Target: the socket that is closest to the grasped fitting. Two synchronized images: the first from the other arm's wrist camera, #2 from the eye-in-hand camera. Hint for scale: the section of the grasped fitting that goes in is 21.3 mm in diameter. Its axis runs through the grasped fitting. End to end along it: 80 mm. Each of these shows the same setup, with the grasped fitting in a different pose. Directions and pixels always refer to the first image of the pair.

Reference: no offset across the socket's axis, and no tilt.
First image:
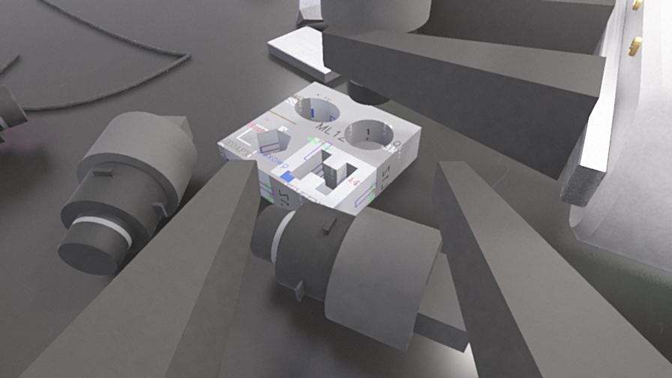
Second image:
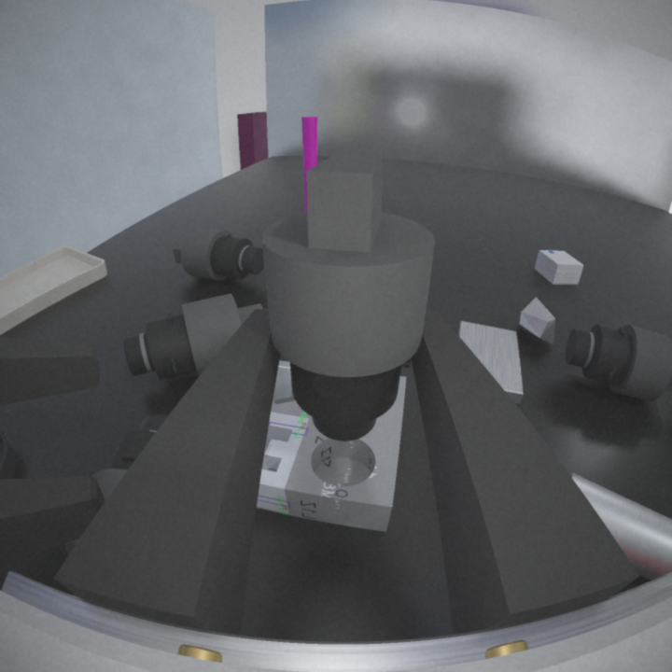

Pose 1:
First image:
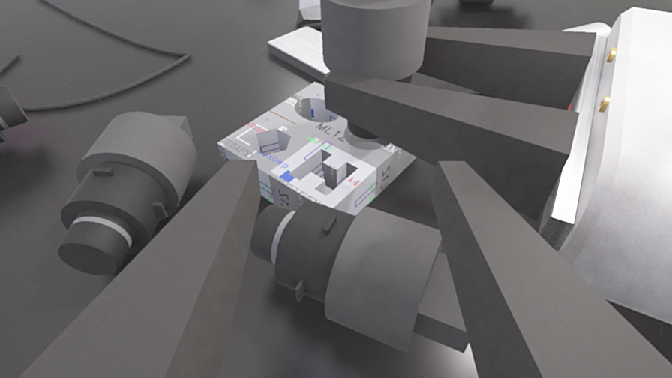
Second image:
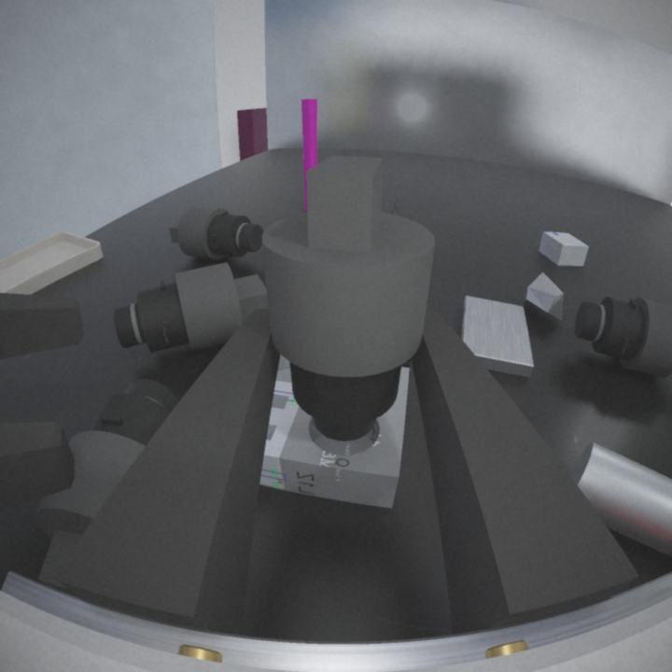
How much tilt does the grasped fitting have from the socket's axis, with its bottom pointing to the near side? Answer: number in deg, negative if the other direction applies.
0
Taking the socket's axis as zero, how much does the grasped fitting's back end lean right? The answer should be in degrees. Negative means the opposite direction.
0
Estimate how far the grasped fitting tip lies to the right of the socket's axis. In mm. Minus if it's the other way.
0.1
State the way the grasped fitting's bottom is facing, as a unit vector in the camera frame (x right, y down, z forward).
[0.02, 0.70, 0.71]

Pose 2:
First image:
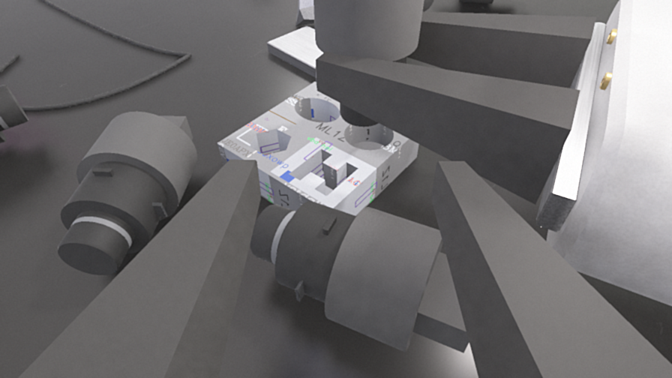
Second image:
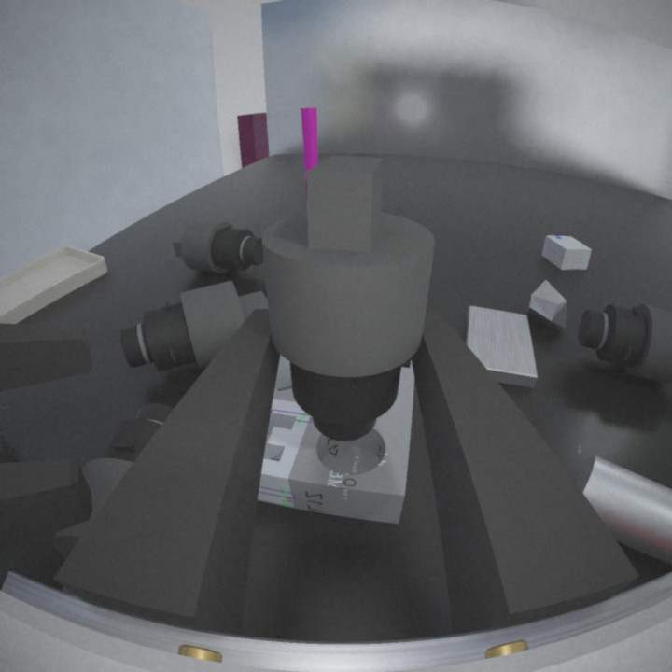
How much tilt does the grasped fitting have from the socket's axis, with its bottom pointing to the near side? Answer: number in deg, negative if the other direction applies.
1
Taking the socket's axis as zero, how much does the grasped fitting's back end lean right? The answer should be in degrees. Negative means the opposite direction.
1
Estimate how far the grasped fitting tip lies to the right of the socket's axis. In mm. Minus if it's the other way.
-3.3
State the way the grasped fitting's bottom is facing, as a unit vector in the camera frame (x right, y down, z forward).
[0.01, 0.72, 0.69]

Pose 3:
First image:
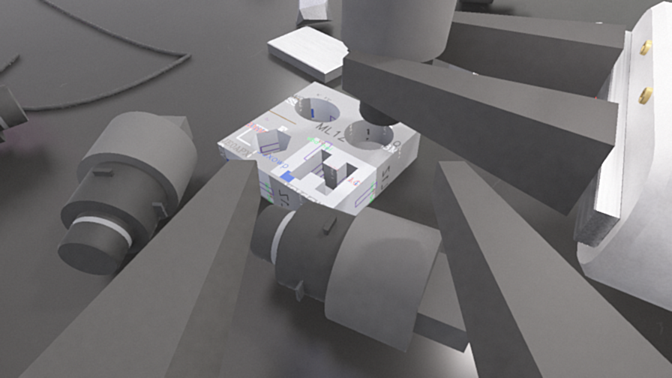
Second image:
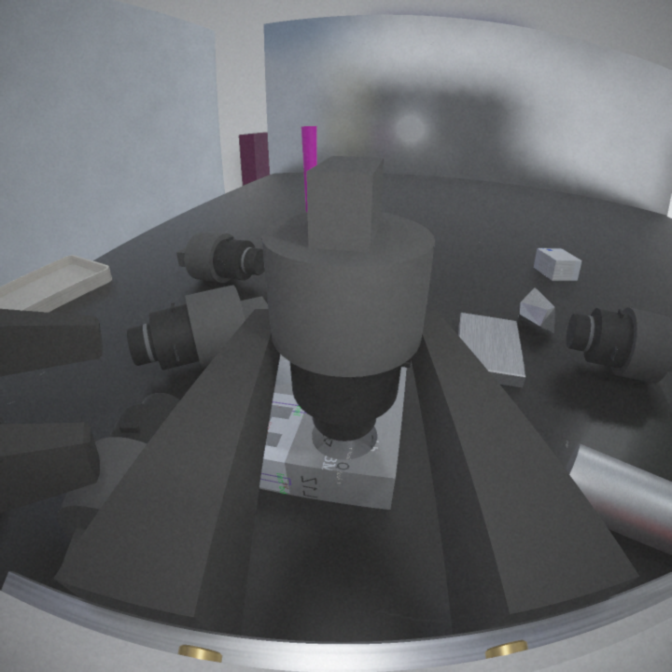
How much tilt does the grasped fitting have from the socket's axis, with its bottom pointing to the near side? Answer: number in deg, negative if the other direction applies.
0
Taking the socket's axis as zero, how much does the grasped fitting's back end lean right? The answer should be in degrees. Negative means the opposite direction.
3
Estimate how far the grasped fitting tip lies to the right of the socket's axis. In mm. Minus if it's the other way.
5.6
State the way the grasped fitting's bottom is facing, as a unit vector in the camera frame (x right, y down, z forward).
[-0.04, 0.70, 0.72]

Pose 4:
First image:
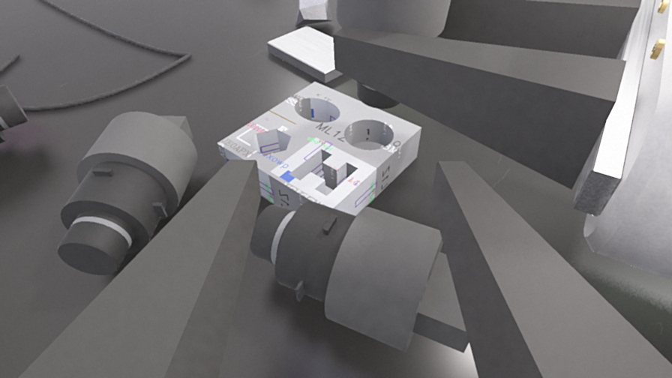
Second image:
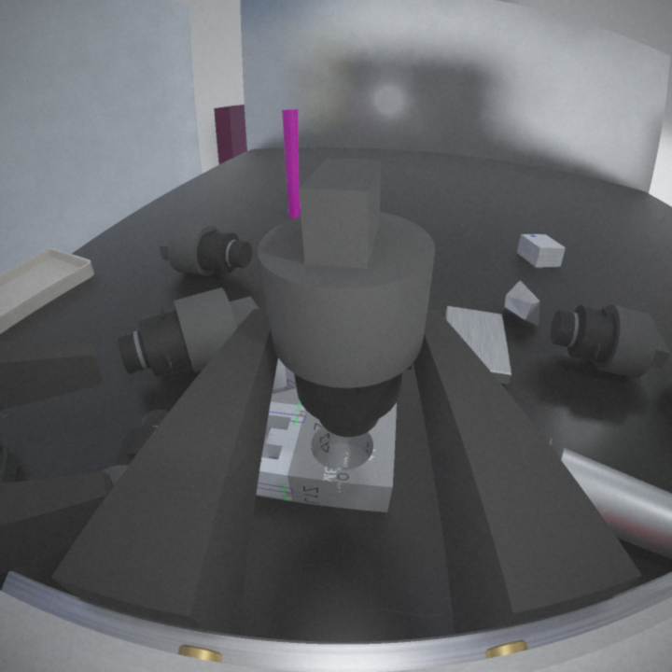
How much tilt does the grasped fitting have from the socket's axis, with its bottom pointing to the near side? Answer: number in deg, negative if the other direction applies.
-3
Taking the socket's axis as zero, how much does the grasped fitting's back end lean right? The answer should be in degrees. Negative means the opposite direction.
3
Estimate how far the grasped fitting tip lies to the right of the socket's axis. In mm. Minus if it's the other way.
4.1
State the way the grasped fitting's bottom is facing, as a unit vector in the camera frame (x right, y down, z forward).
[-0.03, 0.66, 0.75]
